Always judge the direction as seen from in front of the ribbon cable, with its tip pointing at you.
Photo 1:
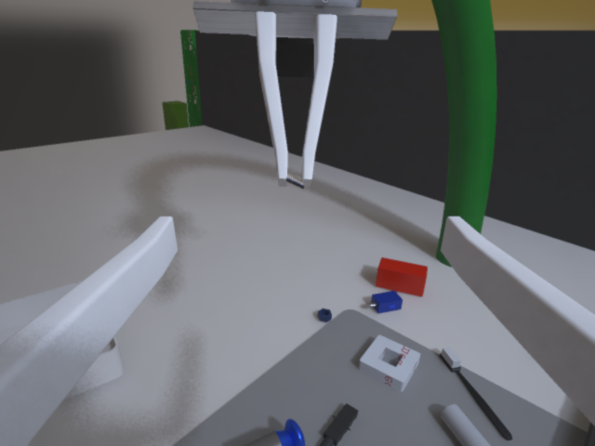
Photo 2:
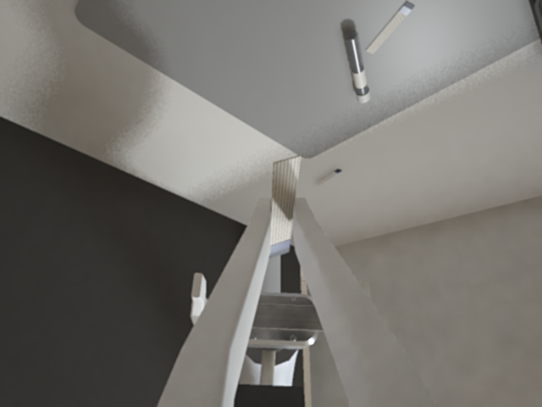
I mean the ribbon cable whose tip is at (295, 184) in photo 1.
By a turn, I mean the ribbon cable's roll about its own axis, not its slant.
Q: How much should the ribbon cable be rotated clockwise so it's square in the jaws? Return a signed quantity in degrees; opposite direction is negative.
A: -23
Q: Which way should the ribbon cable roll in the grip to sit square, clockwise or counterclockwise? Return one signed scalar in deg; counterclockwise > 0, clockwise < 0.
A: +23
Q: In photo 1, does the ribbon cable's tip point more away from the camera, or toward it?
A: toward
